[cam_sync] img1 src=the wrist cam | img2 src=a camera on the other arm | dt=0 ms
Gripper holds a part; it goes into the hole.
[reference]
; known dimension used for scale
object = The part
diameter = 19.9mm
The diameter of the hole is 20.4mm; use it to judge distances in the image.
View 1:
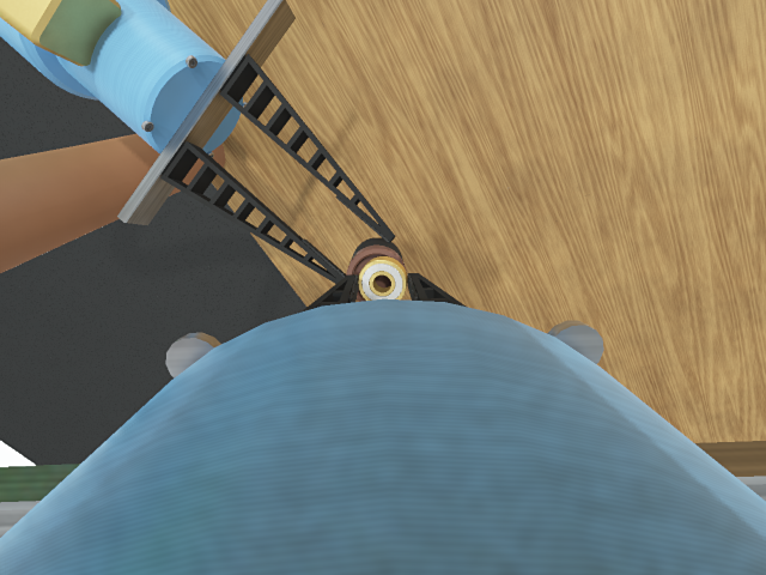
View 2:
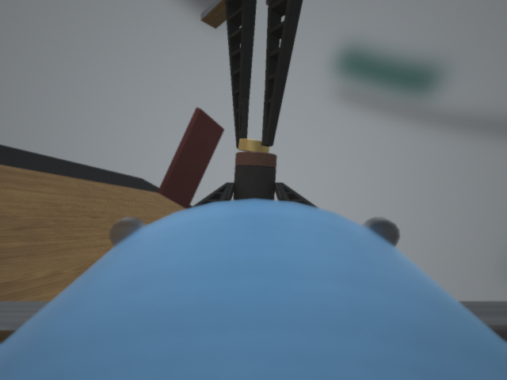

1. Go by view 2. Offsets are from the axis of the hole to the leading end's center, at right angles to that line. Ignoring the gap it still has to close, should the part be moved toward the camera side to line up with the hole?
Yes
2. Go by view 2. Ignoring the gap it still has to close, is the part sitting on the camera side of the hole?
No
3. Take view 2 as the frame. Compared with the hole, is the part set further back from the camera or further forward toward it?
Further back
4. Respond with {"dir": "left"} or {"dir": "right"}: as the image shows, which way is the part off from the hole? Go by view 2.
{"dir": "left"}
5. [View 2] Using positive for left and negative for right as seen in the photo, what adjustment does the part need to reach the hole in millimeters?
-2 mm
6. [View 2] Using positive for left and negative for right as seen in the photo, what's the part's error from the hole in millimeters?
+2 mm
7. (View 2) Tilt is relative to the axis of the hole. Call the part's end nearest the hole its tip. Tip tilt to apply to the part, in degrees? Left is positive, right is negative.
-5.6°
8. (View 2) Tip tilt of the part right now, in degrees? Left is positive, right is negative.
+5.6°
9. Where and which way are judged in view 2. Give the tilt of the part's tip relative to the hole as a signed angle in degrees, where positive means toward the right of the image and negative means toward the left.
-5.6°
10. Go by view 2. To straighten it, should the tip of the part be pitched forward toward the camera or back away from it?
The tip should be pitched forward toward the camera.
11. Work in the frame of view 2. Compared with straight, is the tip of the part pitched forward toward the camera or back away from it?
The tip is pitched back away from the camera.
